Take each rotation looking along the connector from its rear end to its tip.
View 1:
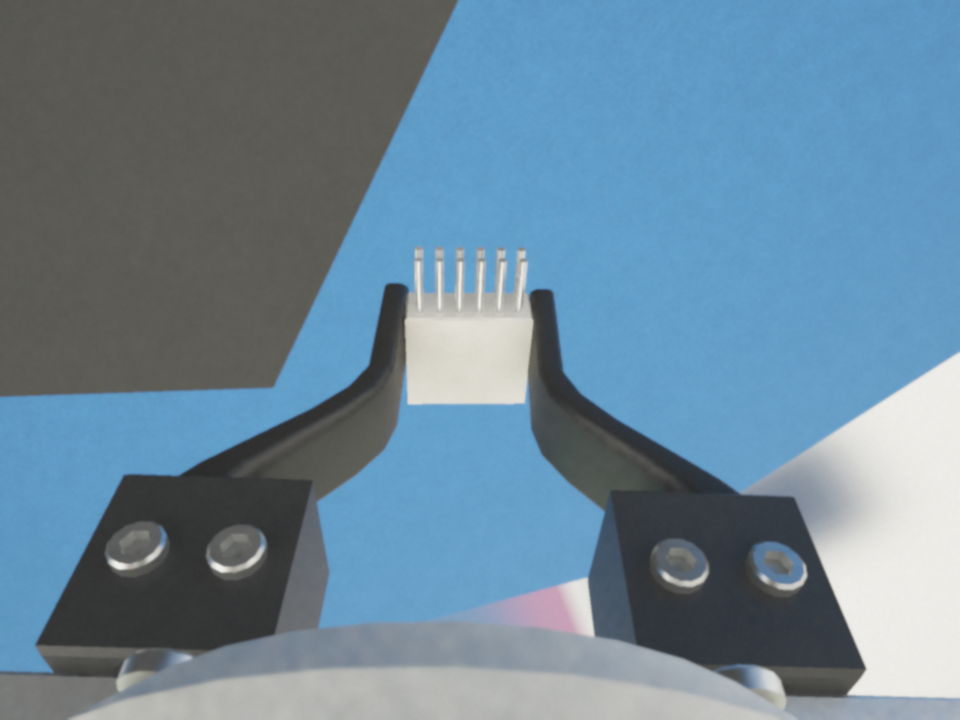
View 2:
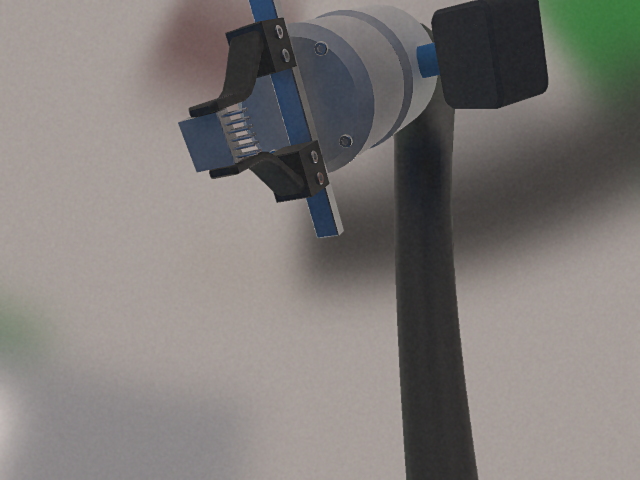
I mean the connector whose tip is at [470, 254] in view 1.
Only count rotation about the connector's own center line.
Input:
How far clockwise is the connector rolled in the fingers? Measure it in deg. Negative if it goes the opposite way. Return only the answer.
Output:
3
